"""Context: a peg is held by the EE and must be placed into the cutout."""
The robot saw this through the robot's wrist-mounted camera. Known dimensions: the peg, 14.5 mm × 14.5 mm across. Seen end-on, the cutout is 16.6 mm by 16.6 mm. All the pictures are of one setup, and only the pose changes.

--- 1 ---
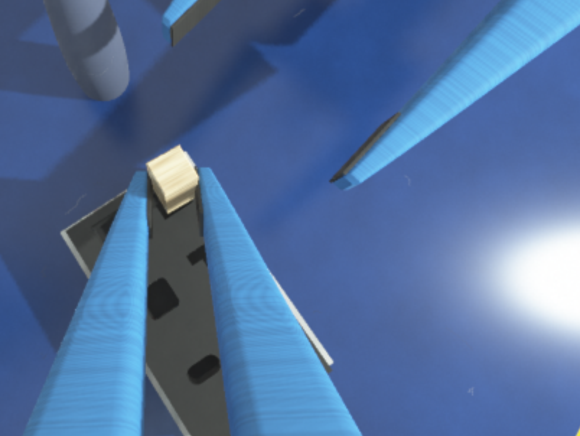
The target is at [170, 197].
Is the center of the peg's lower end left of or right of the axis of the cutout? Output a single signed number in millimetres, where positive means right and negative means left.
1.8

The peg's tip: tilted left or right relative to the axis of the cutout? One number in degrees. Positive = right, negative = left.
0

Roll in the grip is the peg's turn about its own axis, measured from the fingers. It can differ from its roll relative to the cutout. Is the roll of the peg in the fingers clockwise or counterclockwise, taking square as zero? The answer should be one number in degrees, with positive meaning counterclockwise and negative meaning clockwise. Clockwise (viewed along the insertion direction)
27

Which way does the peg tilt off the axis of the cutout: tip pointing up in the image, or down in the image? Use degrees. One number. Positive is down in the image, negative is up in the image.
0

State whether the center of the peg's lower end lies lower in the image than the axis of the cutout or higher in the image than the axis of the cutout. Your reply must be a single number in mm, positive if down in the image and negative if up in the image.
-0.6

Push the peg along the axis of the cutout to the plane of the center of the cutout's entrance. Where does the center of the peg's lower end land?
[173, 195]

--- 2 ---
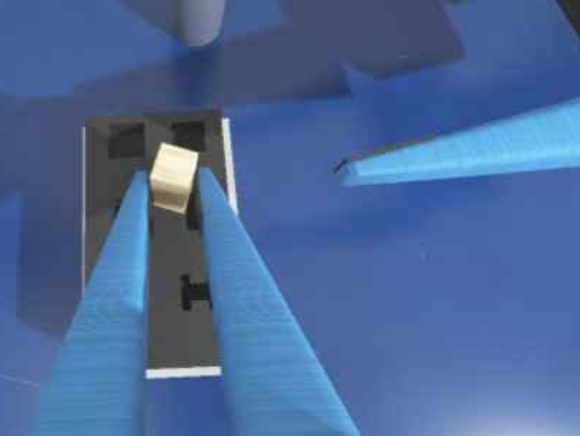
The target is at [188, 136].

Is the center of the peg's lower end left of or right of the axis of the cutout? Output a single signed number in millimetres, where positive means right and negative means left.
-7.4

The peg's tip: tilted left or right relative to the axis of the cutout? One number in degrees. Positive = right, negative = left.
-1

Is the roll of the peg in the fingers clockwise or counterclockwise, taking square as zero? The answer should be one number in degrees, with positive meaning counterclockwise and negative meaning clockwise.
-20

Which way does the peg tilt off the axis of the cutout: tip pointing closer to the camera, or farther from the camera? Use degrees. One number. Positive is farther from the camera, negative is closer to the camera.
0

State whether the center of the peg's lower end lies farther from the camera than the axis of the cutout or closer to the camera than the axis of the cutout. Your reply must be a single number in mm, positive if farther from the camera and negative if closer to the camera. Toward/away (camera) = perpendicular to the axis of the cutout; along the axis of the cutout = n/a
-31.1

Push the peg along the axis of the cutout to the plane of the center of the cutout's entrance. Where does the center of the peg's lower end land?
[173, 196]

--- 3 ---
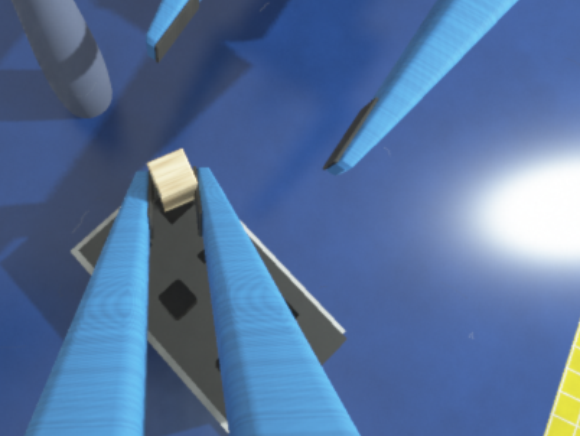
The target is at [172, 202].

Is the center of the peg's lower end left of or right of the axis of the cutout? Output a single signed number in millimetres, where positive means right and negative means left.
0.3

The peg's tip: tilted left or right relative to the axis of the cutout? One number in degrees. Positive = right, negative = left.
1

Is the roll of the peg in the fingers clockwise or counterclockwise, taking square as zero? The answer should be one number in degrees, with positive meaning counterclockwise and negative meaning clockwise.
20

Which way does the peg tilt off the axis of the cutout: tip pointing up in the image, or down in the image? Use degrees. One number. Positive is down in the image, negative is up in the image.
-1

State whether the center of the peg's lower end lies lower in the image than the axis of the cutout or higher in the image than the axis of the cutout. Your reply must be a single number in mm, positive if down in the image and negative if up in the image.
-2.5

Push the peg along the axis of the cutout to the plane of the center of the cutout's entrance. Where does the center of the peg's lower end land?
[173, 197]

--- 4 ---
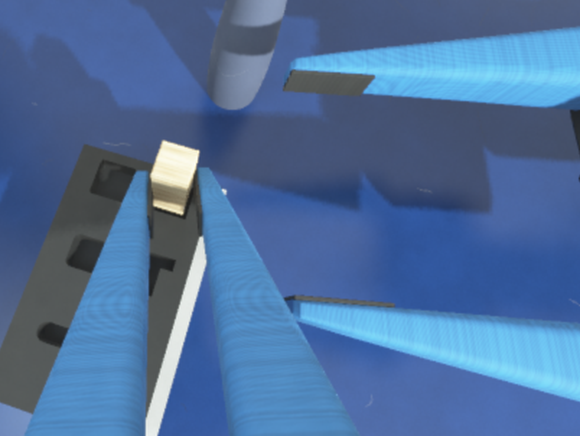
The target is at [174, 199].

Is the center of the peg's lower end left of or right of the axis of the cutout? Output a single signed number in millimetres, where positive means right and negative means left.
-1.0

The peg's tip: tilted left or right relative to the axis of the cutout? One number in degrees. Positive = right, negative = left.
0

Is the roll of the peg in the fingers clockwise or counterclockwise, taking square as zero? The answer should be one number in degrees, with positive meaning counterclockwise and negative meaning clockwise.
-20

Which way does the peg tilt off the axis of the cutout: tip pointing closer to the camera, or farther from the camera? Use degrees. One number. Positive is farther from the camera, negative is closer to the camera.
0

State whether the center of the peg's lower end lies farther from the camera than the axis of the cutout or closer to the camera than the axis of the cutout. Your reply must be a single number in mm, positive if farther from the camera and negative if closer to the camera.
-0.3

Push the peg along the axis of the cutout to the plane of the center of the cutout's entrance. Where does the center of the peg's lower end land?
[172, 199]

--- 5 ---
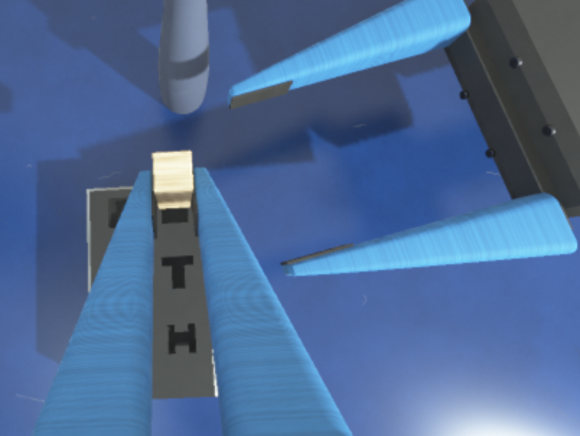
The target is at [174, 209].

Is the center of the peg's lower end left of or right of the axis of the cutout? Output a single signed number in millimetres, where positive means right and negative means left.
0.1

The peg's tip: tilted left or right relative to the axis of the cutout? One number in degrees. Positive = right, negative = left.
0

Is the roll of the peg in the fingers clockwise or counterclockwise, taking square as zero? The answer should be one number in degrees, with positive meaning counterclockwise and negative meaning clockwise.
0

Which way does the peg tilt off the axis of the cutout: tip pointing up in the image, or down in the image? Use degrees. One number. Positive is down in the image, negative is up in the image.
0

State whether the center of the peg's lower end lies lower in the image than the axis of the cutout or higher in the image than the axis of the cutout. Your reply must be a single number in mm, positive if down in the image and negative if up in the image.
0.8

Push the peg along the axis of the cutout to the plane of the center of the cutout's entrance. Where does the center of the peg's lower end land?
[174, 210]

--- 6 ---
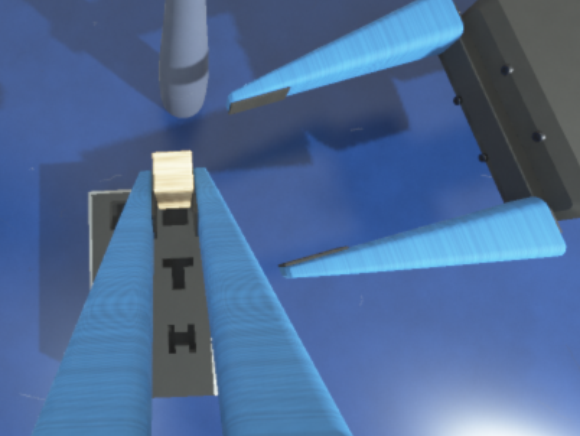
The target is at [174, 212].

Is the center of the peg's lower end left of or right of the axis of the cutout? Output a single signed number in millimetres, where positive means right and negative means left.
0.0

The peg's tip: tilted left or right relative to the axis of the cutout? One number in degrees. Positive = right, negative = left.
0

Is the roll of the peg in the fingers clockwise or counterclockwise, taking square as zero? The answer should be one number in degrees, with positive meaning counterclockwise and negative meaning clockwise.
0

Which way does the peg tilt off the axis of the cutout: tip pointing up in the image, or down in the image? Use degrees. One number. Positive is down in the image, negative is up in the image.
0

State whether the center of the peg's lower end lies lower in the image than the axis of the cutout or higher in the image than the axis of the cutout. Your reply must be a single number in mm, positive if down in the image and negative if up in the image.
0.0

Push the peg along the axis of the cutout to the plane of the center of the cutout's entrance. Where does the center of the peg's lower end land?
[174, 212]
